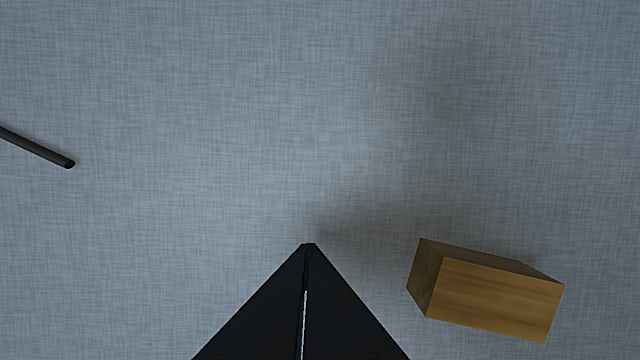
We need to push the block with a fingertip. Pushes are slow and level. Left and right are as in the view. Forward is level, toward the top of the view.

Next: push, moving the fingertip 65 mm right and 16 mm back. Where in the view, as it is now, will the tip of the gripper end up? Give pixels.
(430, 275)

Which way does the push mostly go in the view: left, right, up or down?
right

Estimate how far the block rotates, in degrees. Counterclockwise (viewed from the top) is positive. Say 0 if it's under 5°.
0
